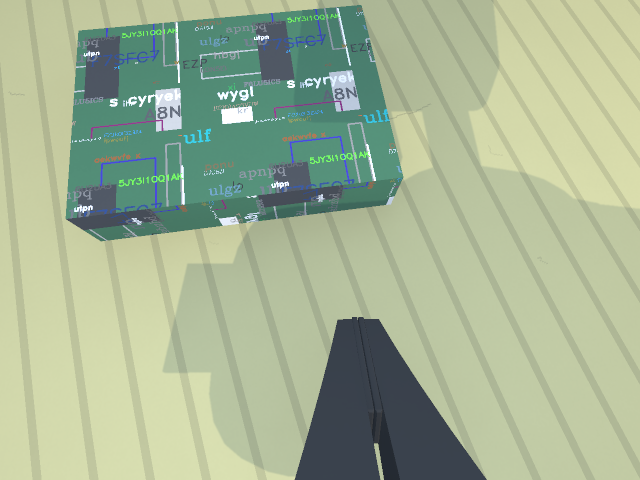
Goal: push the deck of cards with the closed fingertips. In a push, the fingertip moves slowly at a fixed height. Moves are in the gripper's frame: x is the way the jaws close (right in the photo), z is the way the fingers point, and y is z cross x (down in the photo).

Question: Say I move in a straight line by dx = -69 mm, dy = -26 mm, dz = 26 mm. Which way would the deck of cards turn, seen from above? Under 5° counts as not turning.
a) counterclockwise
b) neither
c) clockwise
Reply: c
